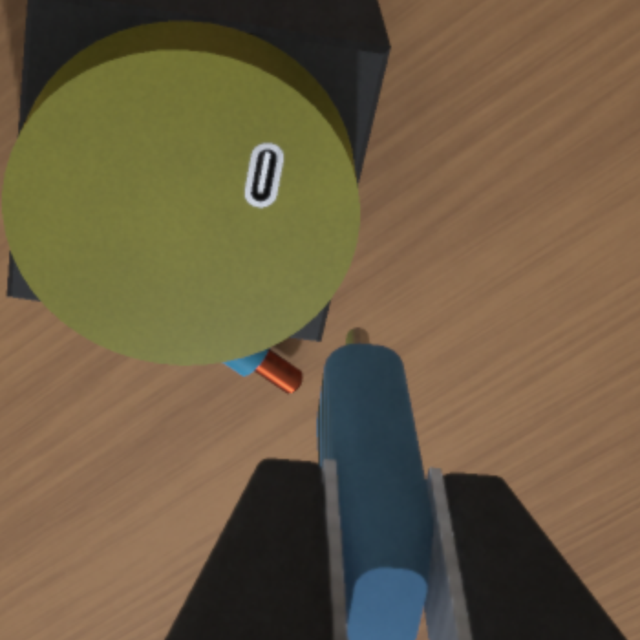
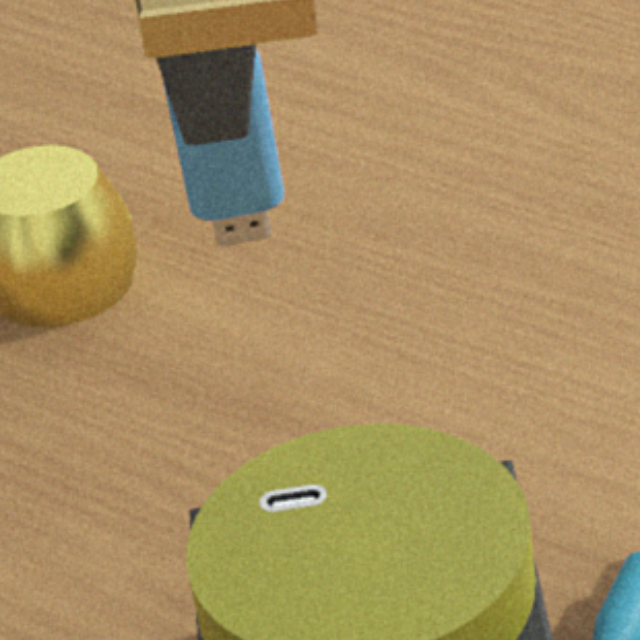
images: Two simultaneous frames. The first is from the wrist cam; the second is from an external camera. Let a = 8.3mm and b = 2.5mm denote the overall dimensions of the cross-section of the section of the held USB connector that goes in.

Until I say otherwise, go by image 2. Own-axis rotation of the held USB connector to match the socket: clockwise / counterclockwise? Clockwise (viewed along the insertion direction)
Clockwise

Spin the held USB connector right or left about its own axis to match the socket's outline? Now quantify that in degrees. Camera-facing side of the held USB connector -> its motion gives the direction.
Left, 4°

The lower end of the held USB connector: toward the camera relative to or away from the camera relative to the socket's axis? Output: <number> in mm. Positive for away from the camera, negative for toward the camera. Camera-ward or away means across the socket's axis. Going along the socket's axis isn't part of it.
10.2

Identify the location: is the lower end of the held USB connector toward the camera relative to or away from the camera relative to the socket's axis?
Away
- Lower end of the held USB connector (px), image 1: [354, 357]
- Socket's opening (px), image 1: [264, 175]
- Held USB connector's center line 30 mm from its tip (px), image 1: [378, 553]
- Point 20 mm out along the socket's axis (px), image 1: [263, 243]
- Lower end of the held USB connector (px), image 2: [244, 239]
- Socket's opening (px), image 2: [293, 498]
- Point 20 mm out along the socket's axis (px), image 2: [276, 402]
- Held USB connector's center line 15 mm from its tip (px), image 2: [228, 157]
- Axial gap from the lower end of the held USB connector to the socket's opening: 44.0 mm
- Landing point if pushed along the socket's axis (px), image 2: [283, 457]
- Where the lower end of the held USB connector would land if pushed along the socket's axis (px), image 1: [333, 180]

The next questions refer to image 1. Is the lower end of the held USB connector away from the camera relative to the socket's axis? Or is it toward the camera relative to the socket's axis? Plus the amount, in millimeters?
Away, 1.5 mm

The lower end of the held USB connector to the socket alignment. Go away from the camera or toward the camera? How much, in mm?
Toward, 1.5 mm
